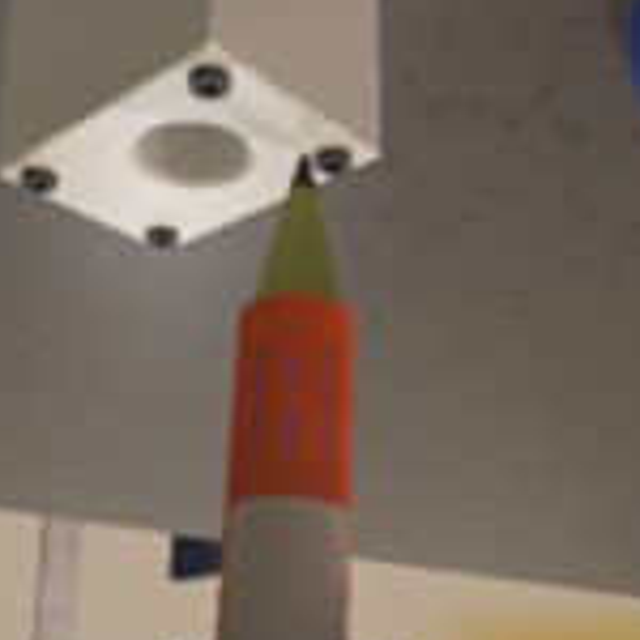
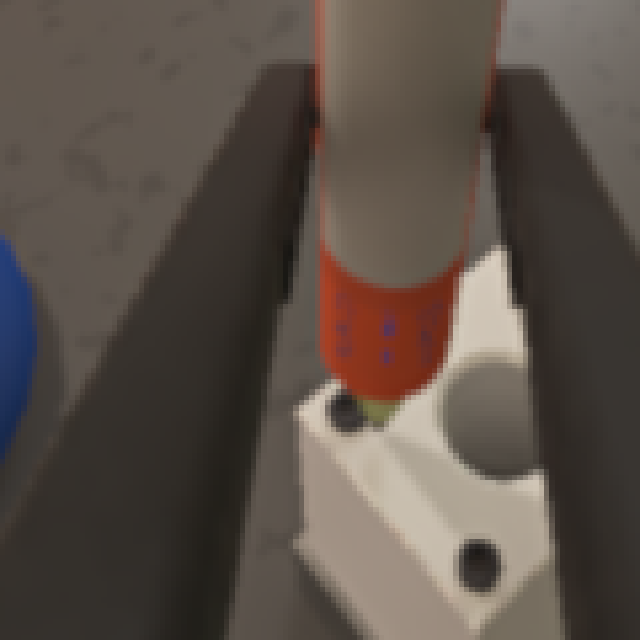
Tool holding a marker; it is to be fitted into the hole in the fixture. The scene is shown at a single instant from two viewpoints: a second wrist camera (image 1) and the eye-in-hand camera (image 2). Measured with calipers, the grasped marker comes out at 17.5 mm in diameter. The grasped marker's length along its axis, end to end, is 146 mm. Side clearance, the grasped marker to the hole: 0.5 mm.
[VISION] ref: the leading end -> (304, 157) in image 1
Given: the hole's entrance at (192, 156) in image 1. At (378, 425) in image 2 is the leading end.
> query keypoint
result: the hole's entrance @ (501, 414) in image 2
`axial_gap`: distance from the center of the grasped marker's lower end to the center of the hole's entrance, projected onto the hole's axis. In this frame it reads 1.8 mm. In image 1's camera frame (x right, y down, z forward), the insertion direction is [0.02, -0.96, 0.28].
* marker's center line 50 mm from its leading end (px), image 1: (290, 448)
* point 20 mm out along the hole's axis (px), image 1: (187, 268)
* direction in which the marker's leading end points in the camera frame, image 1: [0.06, -0.93, 0.37]
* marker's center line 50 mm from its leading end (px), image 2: (391, 257)
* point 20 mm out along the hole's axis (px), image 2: (509, 341)
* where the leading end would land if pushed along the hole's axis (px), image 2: (378, 431)
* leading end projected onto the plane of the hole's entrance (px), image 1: (304, 147)
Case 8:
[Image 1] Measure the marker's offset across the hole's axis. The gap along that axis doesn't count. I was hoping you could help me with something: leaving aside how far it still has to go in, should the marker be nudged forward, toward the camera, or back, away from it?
back
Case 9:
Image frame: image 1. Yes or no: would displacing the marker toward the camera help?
No
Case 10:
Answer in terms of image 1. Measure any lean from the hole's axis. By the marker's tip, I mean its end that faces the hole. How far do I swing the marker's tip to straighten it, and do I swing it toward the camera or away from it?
6°, toward the camera
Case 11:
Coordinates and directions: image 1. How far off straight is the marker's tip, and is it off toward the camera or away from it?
6°, away from the camera
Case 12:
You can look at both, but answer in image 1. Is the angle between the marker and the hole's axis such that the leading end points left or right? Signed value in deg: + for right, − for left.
2
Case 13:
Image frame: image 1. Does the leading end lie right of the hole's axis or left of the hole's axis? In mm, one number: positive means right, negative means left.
18
